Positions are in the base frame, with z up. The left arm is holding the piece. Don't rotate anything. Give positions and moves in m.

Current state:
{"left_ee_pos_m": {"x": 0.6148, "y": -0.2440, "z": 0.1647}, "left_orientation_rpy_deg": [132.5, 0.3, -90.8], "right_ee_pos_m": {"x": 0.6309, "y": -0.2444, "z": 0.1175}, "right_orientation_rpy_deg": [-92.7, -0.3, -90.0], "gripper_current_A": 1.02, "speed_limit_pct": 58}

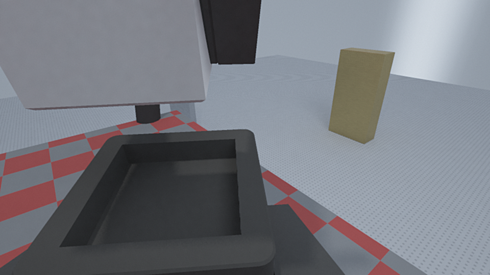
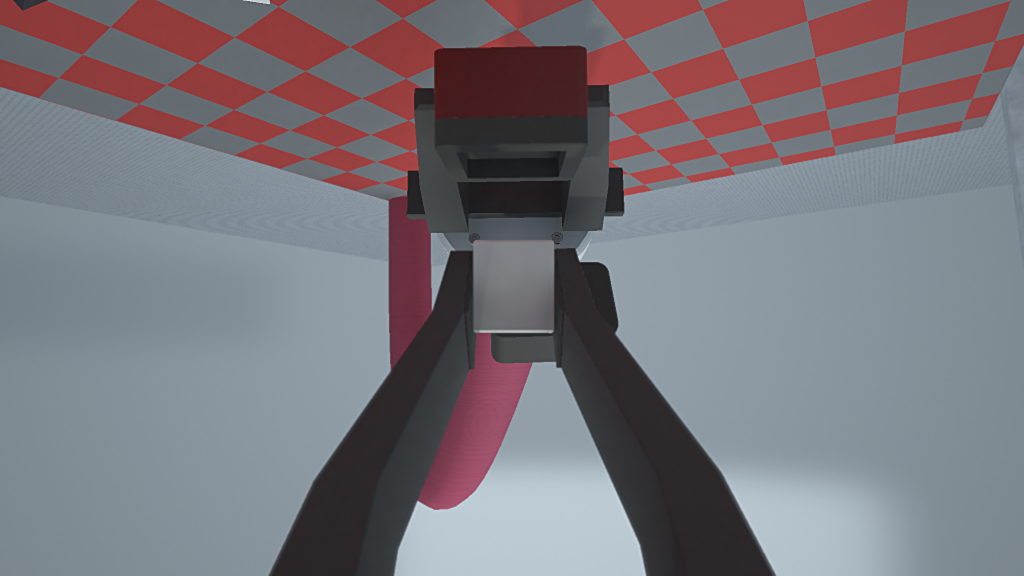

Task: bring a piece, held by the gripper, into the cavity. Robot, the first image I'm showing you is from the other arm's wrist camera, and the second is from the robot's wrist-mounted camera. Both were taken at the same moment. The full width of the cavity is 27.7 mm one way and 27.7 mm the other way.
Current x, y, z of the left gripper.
{"x": 0.6148, "y": -0.2440, "z": 0.1647}
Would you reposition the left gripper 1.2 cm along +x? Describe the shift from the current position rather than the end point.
{"x": 0.0120, "y": 0.0000, "z": 0.0000}
